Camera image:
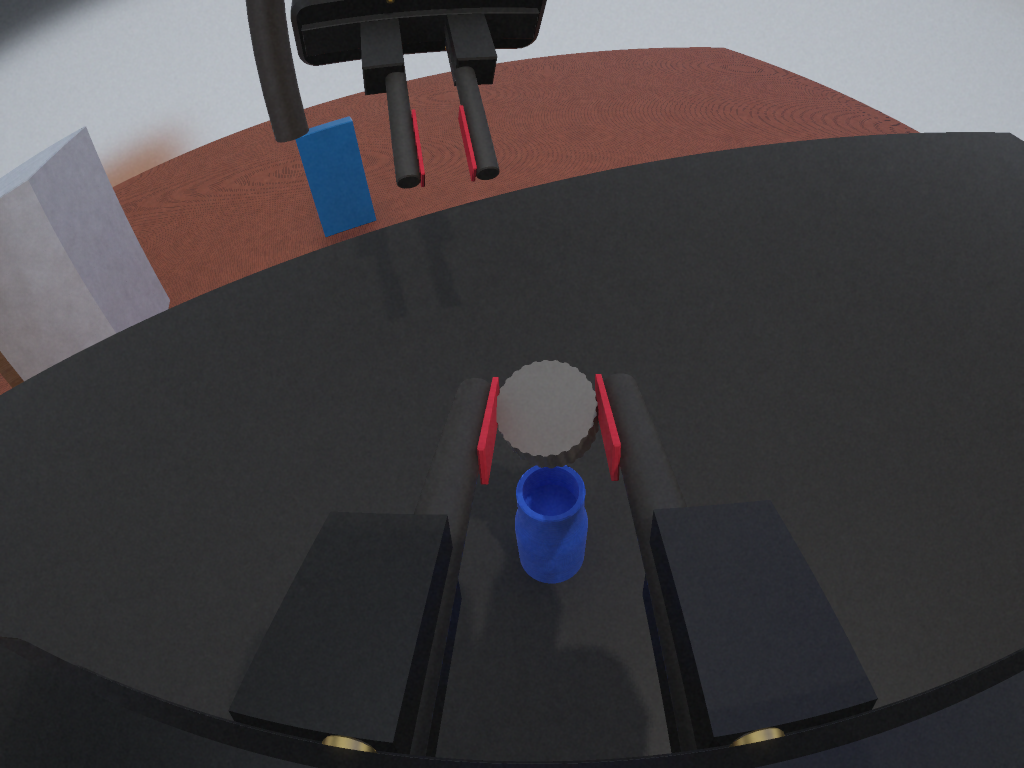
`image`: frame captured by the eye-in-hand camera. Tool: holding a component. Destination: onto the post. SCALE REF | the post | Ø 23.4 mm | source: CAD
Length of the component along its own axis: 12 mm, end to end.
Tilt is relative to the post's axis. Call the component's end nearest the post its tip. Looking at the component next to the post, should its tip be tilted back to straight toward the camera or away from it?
Its tip should be tilted back toward the camera.
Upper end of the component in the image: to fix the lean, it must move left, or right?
right
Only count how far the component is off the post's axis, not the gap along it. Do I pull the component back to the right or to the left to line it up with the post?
left
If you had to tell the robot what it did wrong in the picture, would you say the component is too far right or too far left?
I'd say it's too far right.
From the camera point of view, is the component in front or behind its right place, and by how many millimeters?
Behind, 4 mm
